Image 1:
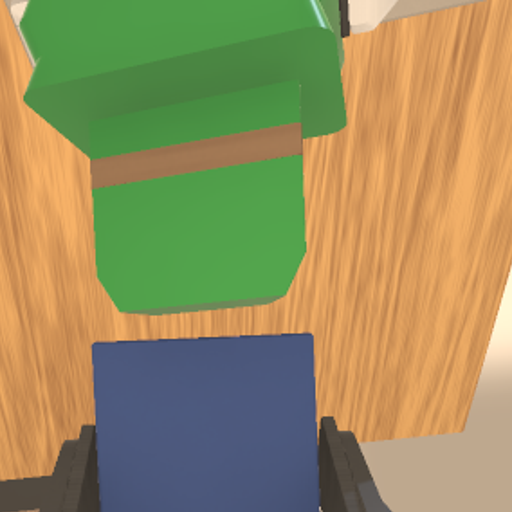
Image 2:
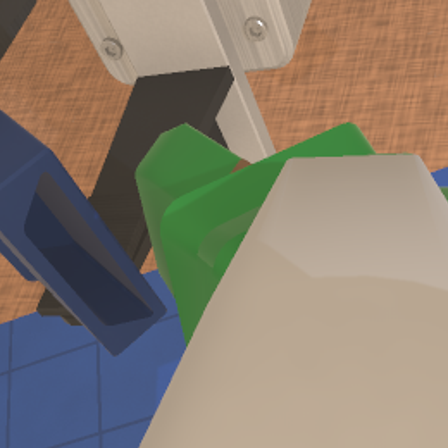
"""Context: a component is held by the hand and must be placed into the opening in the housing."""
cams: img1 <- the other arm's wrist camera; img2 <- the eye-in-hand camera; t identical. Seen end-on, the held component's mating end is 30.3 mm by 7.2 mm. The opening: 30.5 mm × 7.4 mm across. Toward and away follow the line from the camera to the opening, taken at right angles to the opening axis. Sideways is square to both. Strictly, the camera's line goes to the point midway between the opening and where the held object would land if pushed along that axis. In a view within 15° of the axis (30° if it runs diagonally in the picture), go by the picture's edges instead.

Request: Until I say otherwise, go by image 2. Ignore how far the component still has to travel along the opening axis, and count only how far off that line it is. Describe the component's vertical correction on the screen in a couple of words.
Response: Move it down
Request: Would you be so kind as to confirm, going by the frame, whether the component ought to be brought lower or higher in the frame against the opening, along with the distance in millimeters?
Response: Lower, 12 mm
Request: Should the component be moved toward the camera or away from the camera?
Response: toward the camera
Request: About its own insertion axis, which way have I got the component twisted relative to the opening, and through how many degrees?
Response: Clockwise, through 18 degrees.
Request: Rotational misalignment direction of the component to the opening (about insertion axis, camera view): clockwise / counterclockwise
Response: clockwise
